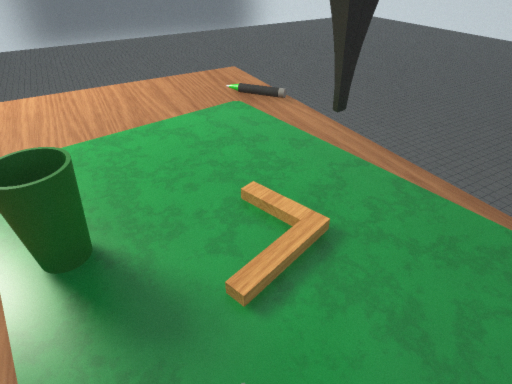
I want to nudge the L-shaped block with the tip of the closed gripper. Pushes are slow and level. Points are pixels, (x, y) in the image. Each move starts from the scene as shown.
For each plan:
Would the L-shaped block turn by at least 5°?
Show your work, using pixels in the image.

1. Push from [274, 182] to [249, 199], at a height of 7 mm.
Center of mass: [279, 231]
Looking along the push, its line passes 60 mm right of the center of mass.
Pushing on the right turns it counterclockwise.
Answer: Yes

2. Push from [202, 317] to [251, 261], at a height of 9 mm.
Center of mass: [279, 231]
The line of the push goes through the center of mass.
That leaves almost no lever to turn it.
Answer: No

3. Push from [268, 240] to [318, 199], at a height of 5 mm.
Center of mass: [279, 231]
Looking along the push, its line passes 1 mm left of the center of mass.
That leaves almost no lever to turn it.
Answer: No

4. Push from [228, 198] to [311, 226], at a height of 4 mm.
Center of mass: [279, 231]
Looking along the push, its line passes 25 mm left of the center of mass.
Pushing on the left turns it clockwise.
Answer: Yes

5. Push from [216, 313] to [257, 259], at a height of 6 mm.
Center of mass: [279, 231]
Looking along the push, its line passes 1 mm left of the center of mass.
That leaves almost no lever to turn it.
Answer: No
